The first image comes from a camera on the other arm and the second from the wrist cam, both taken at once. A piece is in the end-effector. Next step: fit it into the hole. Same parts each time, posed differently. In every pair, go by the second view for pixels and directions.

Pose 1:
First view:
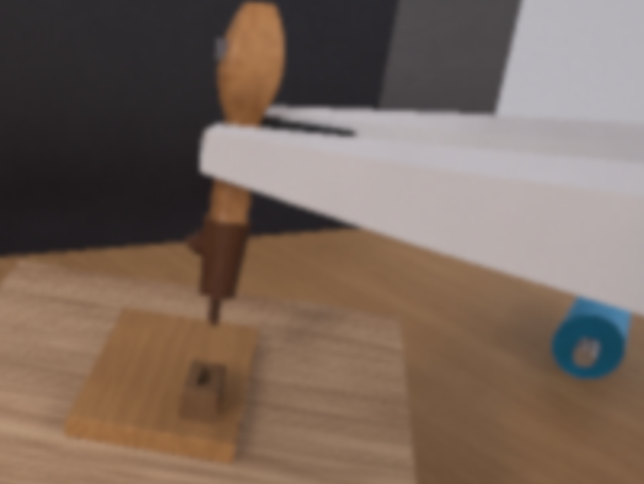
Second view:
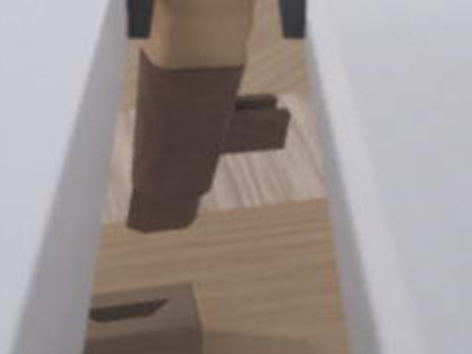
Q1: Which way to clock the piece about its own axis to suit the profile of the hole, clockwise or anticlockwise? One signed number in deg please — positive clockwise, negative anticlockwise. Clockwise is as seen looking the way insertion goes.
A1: +13
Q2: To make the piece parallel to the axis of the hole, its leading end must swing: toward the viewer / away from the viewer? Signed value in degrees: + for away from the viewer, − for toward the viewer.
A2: +1
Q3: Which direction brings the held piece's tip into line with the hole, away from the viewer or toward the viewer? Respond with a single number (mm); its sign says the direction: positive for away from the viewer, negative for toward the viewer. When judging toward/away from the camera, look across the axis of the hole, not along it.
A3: -1
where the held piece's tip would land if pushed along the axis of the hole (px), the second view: [164, 305]
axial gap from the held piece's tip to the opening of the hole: 12 mm

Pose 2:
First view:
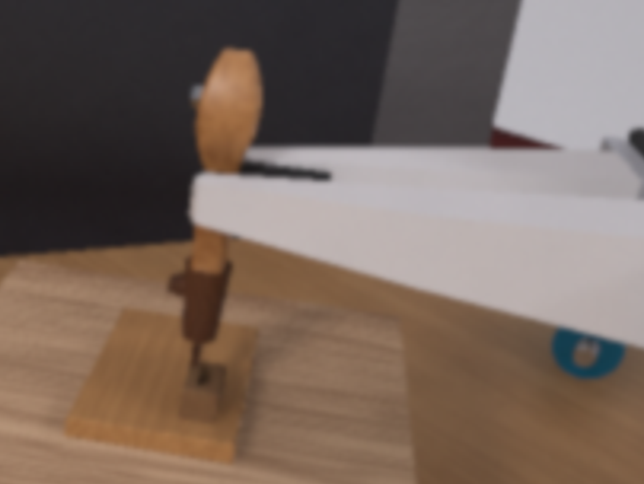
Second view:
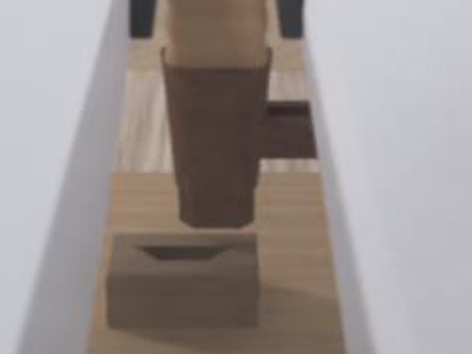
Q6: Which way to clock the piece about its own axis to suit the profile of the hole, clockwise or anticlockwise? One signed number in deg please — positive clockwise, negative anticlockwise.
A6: -2
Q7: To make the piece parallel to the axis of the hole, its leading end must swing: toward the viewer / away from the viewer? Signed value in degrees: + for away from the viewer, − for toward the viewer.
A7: 0
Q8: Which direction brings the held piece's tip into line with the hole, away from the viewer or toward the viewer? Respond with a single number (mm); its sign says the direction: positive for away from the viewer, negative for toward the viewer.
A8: -3
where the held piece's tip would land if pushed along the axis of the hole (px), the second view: [216, 237]
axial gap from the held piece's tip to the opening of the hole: 2 mm
